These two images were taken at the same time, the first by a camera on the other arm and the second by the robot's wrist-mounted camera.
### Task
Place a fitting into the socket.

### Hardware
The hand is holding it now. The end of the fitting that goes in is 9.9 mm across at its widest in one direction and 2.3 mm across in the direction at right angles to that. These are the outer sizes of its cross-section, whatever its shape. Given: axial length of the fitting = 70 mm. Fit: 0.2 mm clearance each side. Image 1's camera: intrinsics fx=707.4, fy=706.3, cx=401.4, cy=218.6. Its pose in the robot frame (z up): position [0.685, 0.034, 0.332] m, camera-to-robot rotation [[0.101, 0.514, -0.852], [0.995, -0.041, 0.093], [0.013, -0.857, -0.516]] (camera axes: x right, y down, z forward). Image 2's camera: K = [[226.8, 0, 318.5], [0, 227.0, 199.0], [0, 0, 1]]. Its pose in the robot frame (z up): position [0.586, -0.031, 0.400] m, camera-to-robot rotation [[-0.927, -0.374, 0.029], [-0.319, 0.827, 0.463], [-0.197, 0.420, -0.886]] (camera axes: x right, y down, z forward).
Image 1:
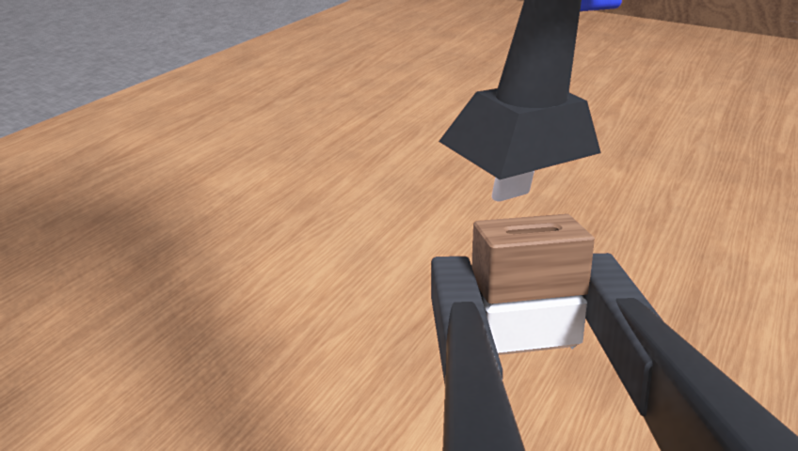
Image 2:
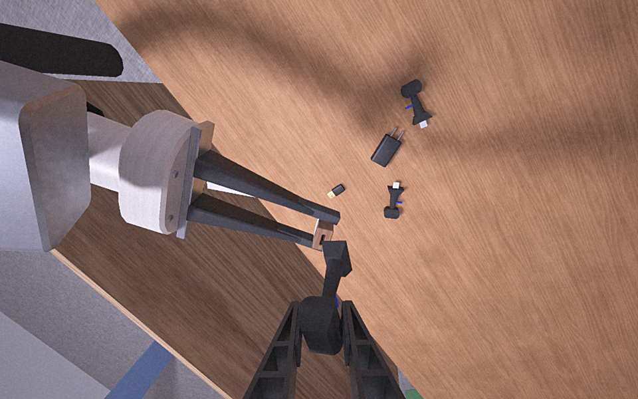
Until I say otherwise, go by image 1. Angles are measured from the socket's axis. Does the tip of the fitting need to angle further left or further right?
Further right

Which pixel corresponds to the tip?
[510, 195]

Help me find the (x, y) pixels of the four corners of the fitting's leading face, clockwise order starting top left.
[490, 197], [522, 188], [530, 192], [497, 202]

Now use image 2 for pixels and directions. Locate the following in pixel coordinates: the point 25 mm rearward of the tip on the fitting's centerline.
[333, 271]

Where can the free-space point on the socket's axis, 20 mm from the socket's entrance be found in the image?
[321, 259]

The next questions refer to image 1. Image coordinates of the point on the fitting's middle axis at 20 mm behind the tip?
[531, 101]

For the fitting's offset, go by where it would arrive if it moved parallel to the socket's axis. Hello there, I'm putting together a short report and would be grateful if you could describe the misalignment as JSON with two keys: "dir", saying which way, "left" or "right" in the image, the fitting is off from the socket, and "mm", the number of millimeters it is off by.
{"dir": "left", "mm": 4.6}

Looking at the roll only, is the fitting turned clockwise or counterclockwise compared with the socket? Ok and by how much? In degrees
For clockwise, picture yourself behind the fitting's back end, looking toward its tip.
26° counterclockwise

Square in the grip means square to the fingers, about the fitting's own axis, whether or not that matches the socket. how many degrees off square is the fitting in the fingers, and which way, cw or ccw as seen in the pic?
12° ccw

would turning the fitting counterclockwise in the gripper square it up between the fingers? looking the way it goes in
no

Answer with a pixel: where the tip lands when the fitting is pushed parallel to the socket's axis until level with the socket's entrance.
[510, 203]

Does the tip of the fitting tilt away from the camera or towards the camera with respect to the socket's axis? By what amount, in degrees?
6° away

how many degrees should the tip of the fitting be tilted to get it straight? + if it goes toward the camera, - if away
+6°

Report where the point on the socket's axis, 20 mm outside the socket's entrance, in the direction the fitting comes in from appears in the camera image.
[540, 122]

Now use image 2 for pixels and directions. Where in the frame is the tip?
[339, 245]

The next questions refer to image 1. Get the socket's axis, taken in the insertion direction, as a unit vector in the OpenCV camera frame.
[0.00, 0.92, 0.38]

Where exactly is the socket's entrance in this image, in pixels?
[532, 228]

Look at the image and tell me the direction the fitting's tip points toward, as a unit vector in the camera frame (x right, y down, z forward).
[-0.11, 0.86, 0.50]

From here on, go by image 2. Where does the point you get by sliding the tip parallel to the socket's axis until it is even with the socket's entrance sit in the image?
[339, 244]

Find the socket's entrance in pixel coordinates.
[322, 240]

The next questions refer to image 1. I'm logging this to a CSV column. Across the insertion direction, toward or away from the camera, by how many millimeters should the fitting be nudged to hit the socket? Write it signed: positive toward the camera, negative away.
12.3

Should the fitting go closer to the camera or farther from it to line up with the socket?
Closer

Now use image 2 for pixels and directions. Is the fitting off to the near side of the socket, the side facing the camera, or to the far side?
far

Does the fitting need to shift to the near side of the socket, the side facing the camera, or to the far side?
near
